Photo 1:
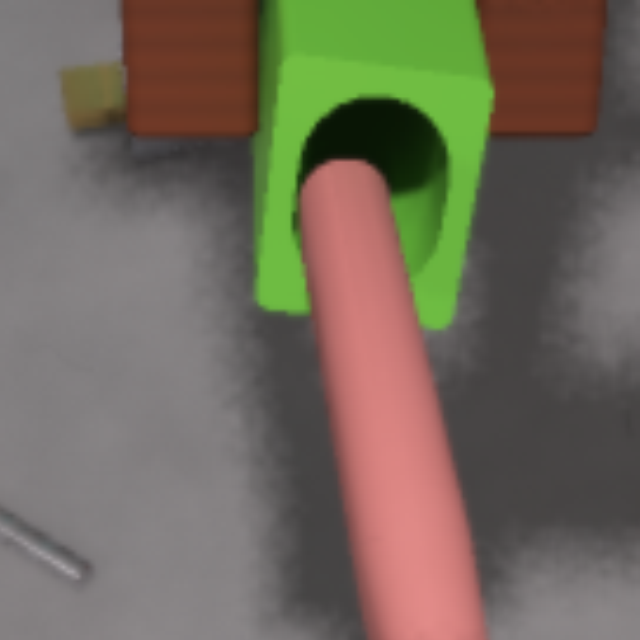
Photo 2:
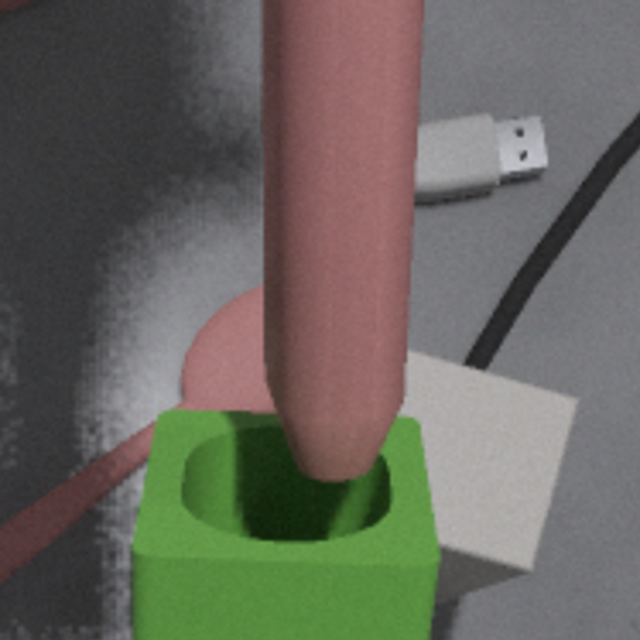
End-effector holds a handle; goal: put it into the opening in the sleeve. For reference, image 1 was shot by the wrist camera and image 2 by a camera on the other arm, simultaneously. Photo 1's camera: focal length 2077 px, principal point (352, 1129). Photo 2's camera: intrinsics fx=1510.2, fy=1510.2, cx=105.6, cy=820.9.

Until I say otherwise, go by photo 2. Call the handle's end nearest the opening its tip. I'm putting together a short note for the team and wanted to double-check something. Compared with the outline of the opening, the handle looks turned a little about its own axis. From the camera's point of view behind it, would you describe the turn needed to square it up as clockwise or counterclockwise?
Clockwise
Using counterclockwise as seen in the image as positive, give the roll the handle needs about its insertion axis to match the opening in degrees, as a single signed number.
-9.8
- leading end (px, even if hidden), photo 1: (340, 204)
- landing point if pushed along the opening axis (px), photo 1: (339, 195)
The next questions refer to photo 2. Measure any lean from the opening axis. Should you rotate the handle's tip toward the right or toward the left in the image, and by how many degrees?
Toward the left, 3.2°
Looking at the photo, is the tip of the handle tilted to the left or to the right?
To the right.
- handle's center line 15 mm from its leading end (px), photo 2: (337, 165)
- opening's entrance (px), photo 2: (286, 480)
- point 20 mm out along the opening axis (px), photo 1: (384, 330)
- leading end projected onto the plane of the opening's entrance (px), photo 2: (329, 480)
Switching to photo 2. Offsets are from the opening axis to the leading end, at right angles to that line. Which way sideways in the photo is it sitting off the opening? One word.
right
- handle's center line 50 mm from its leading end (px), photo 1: (419, 594)
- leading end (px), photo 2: (331, 456)
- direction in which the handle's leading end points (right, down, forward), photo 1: [-0.10, -0.75, 0.65]
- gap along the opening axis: 0.0014 m
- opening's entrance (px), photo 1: (370, 198)
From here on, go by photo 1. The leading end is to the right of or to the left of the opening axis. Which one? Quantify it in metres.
left, 0.0023 m
